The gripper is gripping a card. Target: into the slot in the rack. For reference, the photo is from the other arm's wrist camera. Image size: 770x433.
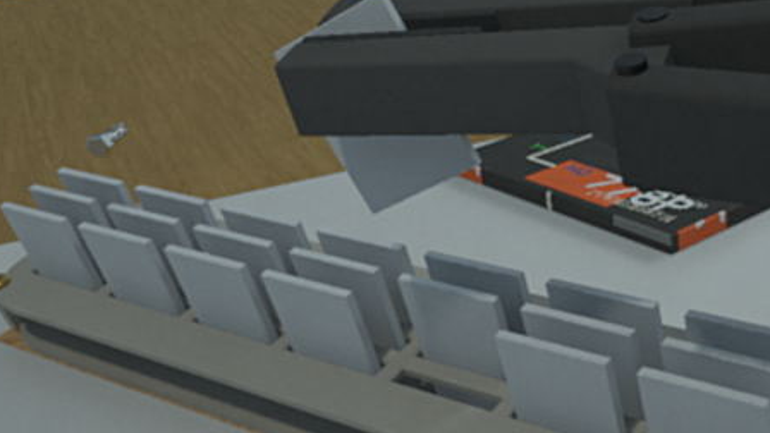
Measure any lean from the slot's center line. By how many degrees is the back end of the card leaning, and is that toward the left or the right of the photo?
13°, toward the left.
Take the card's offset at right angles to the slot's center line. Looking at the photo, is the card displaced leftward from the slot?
No
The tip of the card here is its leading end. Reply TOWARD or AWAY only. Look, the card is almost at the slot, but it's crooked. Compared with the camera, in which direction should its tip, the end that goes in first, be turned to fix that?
AWAY
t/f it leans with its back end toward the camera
false
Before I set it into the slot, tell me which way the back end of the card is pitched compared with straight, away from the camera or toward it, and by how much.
Away from the camera by 21°
